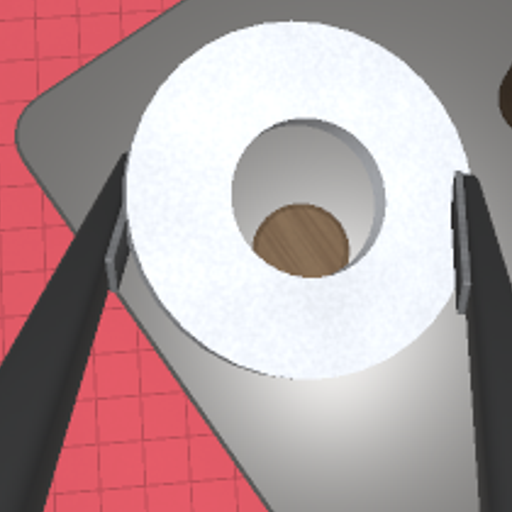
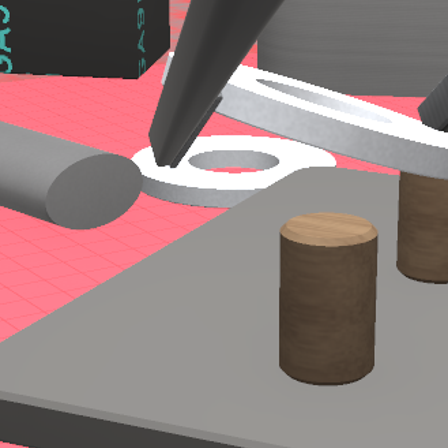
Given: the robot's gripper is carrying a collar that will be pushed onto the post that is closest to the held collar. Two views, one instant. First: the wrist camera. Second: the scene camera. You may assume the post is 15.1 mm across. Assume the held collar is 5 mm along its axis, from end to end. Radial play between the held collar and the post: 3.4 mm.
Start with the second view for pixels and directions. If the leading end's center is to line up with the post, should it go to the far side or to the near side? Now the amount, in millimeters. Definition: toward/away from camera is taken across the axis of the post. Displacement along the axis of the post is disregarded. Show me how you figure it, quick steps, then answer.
Leading end at [315, 129], post at [329, 225]
Gap along the axis ≈ 13.7 mm
Pushed straight on, it lands at [314, 216]
Its miss has a component of 8.7 px to the far side
Scale that way ≈ 1.92 px/mm
Offset = 8.7 / 1.92 = 4.5 mm
Answer: 4.5 mm to the near side
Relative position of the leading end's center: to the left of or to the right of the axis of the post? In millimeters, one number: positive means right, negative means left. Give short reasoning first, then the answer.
Leading end at [315, 129], post at [329, 225]
Gap along the axis ≈ 13.7 mm
Pushed straight on, it lands at [314, 216]
Its miss has a component of 14.7 px left
Scale that way ≈ 6.49 px/mm
Offset = 14.7 / 6.49 = 2.3 mm
Answer: -2.3
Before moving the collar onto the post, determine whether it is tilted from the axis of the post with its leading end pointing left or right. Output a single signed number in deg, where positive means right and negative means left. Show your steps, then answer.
Leading end at [315, 129]
10 mm back along its center line: [335, 66]
If it were straight, that would be at [316, 64]
The difference has a component of 18.2 px right
At about 6.63 px/mm, that's 18.2 / 6.63 = 2.7 mm
Its top leans asin(2.7 / 10) = 16° that way, so its leading end points left
Answer: -16
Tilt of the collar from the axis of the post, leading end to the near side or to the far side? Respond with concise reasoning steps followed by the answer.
If it were straight, the collar would be seen about 76° from end-on
It's seen about 84° from end-on
Its top leans 84 - 76 = 8° to the far side, so its leading end points to the near side
Answer: near side
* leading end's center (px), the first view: [301, 202]
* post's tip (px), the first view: [300, 250]
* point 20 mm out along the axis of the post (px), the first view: [296, 231]
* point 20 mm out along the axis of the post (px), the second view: [331, 96]
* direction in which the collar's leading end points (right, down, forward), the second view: [-0.30, 0.94, 0.19]
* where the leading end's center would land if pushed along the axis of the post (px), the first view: [303, 218]
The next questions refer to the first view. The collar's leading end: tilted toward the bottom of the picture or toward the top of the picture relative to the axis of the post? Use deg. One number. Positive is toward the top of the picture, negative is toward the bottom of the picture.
1
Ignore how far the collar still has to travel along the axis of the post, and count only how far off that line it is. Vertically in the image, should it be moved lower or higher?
Lower
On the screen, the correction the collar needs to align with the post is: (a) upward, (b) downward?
(b) downward
